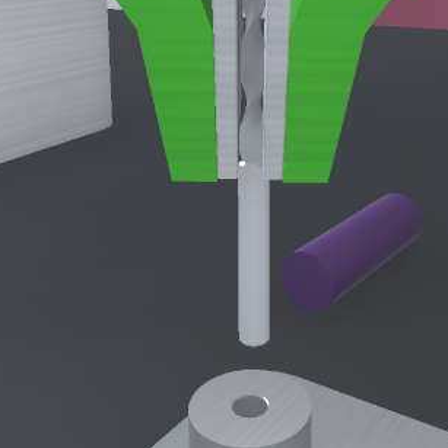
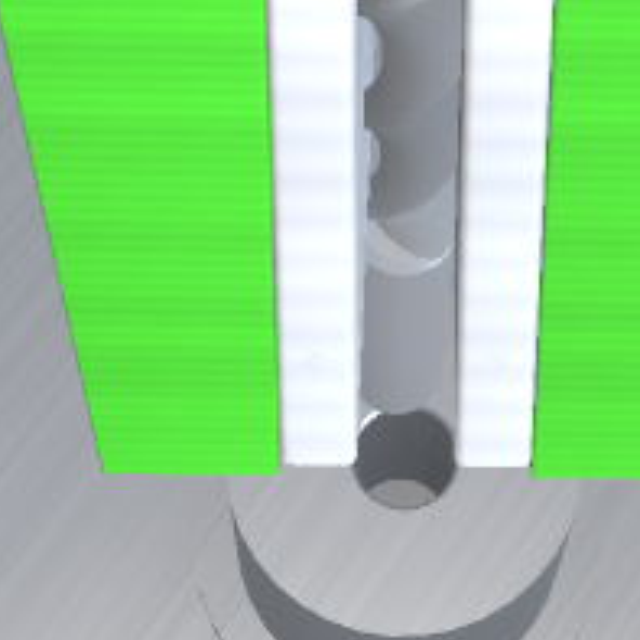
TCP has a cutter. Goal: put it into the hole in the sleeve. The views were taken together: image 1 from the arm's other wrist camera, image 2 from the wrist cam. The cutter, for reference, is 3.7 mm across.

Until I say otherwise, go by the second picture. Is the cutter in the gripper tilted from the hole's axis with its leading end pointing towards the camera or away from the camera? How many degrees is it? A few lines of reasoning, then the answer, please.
If it were straight, the cutter would be seen about 17° from end-on
It's seen about 13° from end-on
Its rear end leans 17 - 13 = 4° towards the camera, so its leading end points away from the camera
So: Away, 4°
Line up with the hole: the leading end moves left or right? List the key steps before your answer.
Leading end at (395,370), hole at (405,455)
Gap along the axis ≈ 9.5 mm
Pushed straight in, it lands at (392,433)
Its miss has a component of 14.2 px left
Scale that way ≈ 23.11 px/mm
Offset = 14.2 / 23.11 = 0.6 mm
So: Right
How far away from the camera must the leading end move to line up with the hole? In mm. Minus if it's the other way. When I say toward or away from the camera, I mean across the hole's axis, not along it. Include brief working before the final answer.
The second picture: leading end at (395,370), hole at (405,455)
The first picture: leading end at (254,340), hole at (250,405)
Let g be the gap along the axis, d the offset away from the second picture's camera, and s the offset to the right in the second picture
s ≈ -0.6 mm
In the second picture it looks 3.4 mm out along the axis: 0.26 g + 0.97 d + 0.01 s = 3.4
In the first picture it looks 7.2 mm out along the axis: 0.82 g - 0.58 d + 0.03 s = 7.2
Solving: g = 9.5 mm, d = 1.0 mm
So: -1.0
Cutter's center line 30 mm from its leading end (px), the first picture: (253,99)
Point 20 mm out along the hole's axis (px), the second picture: (415,314)
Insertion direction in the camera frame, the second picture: [-0.07, 0.40, 0.91]
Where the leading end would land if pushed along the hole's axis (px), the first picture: (254,410)
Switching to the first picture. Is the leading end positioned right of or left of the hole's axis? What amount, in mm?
Right, 0.6 mm
